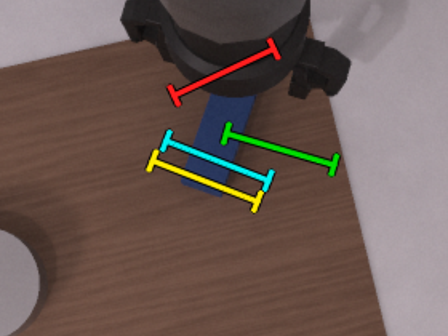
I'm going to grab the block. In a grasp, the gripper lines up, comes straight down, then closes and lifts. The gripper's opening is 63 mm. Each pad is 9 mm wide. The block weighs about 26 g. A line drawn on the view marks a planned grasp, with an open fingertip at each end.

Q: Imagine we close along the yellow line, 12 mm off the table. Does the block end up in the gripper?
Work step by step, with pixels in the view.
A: Open fingertips: (152, 160) and (257, 201)
Way in: clear.
The fingers overlap it by 6 mm from their tips.
Width at the pads: 23 mm
Once gripped, the pads press on it head-on.
Weight: about 26 g
Center of mass: (221, 131), 31 mm horizontally from the middle of where it's gripped
The pads can hold that.
Answer: Yes.
